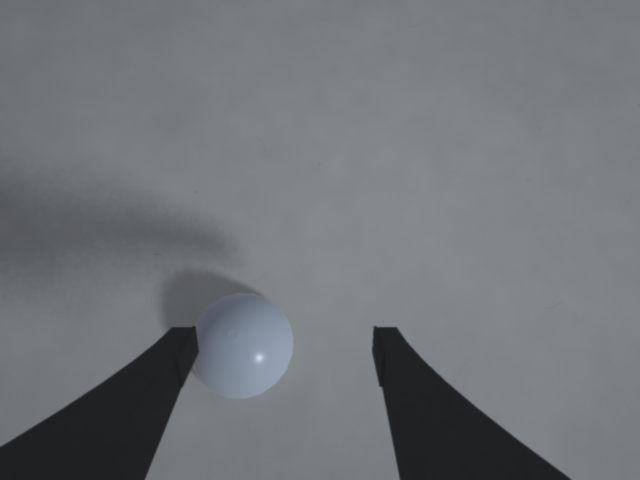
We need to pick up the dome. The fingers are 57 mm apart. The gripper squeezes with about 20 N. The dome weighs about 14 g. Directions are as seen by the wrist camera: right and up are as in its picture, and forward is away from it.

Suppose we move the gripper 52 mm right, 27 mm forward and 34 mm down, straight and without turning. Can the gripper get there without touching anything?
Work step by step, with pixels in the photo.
Path of the gripper's tip: [285, 339] to [421, 408]
Height above the table: 47 mm to 9 mm
Nothing is in the way.
Answer: Yes
